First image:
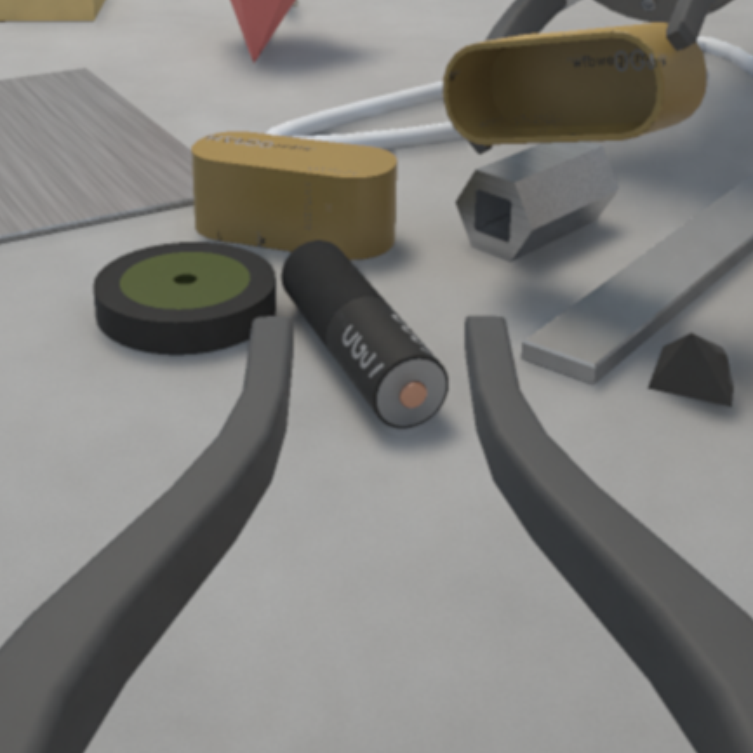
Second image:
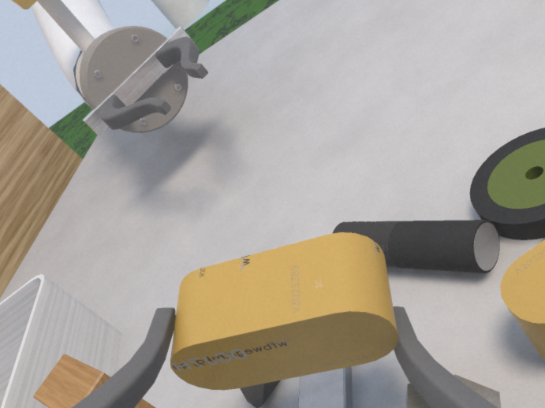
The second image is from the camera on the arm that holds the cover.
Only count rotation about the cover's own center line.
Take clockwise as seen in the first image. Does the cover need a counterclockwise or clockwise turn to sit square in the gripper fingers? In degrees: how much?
21.8 degrees counterclockwise
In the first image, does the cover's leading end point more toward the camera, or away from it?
Toward
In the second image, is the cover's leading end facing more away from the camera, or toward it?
Away
